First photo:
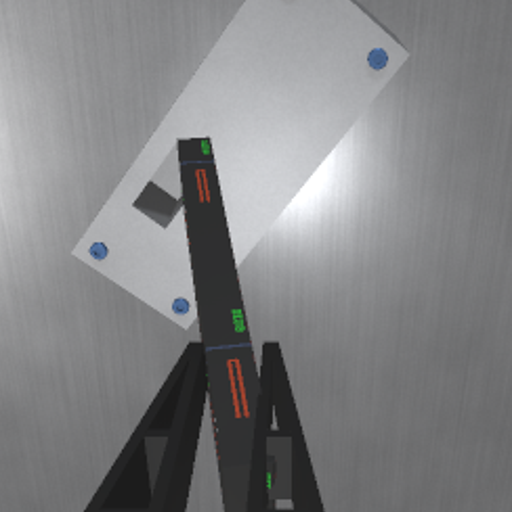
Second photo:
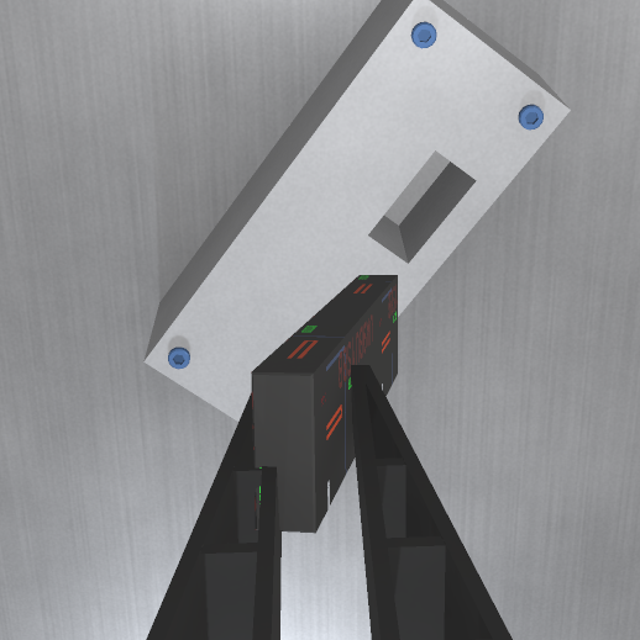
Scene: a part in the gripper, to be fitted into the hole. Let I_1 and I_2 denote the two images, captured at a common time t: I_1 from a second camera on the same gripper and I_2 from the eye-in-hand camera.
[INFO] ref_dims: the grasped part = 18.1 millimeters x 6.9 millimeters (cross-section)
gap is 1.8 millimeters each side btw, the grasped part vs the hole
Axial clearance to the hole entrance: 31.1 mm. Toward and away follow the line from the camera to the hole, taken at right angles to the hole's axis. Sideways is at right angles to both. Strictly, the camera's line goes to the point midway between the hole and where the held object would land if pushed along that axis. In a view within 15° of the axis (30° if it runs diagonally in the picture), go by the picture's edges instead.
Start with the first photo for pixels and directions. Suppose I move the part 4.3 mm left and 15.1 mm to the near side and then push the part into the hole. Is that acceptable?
Not yet. That move goes the wrong way. Swing the part's back end 15.7° left and 8.2° to the near side, pivoting on its leading end. Twist it 38.5° clockwise, as seen from its back end. Shift the part 4.3 mm left and 15.1 mm to the far side. Then push it straight in.

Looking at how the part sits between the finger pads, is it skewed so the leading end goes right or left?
left
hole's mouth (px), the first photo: [171, 185]
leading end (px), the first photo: [196, 176]
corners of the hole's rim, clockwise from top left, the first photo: [178, 139], [212, 165], [165, 229], [131, 205]
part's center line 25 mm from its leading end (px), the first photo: [207, 243]
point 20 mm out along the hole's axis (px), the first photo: [159, 211]
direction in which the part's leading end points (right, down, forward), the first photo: [-0.18, -0.70, 0.69]
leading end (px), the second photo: [378, 324]
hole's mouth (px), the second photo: [421, 208]
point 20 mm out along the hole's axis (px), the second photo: [432, 241]
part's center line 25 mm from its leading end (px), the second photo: [360, 349]
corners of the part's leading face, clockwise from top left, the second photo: [359, 274], [397, 274], [397, 373], [360, 373]
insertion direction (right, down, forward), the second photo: [0.01, -0.43, 0.90]
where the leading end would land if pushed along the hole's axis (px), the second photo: [368, 264]
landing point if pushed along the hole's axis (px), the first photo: [210, 140]
